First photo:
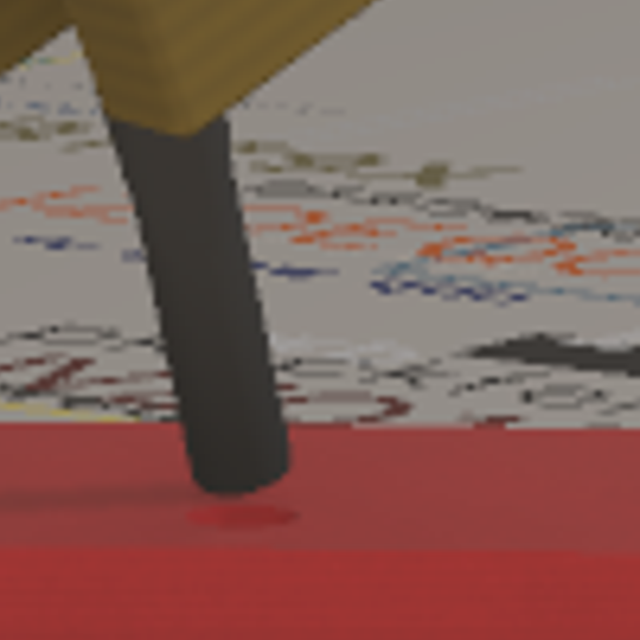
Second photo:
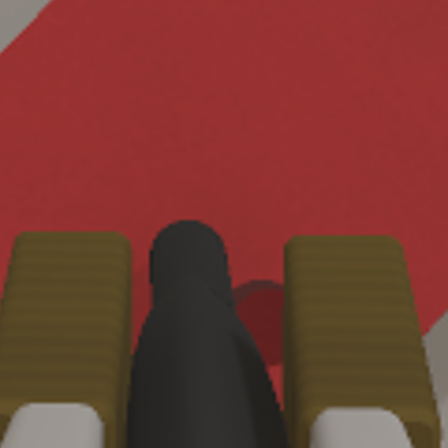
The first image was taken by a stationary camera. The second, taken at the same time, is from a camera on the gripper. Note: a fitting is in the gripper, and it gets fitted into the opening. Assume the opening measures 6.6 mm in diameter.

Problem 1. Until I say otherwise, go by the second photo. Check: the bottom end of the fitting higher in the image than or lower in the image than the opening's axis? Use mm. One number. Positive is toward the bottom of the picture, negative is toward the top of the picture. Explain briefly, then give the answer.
Tip at (187, 256), opening at (261, 323)
Gap along the axis ≈ 1.2 mm
Pushed straight in, it lands at (189, 257)
Its miss has a component of 66.0 px toward the top of the picture
Scale that way ≈ 13.35 px/mm
Offset = 66.0 / 13.35 = 4.9 mm
Answer: -4.9

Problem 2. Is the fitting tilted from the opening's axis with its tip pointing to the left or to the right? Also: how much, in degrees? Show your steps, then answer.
Tip at (187, 256)
30 mm back along its center line: (201, 388)
If it were straight, that would be at (147, 227)
The difference has a component of 50.2 px to the right
At about 15.83 px/mm, that's 50.2 / 15.83 = 3.2 mm
Its rear end leans asin(3.2 / 30) = 6° that way, so its tip points to the left
Answer: 6 degrees left

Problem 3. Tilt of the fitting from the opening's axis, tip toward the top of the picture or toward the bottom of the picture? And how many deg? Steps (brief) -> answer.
Tip at (187, 256)
30 mm back along its center line: (201, 388)
If it were straight, that would be at (147, 227)
The difference has a component of 159.8 px toward the bottom of the picture
At about 16.28 px/mm, that's 159.8 / 16.28 = 9.8 mm
Its rear end leans asin(9.8 / 30) = 19° that way, so its tip points toward the top of the picture
Answer: 19 degrees up
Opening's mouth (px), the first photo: (241, 516)
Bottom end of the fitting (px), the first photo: (243, 471)
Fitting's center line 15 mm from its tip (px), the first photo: (194, 239)
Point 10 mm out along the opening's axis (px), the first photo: (240, 341)
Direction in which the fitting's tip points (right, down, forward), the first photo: [0.14, 0.82, 0.56]
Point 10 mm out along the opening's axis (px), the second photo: (254, 318)
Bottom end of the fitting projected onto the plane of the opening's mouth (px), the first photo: (243, 491)

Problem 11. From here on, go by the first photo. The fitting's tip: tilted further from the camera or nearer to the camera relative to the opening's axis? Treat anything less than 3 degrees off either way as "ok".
Further

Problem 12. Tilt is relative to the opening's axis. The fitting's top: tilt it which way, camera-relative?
Away from the camera.
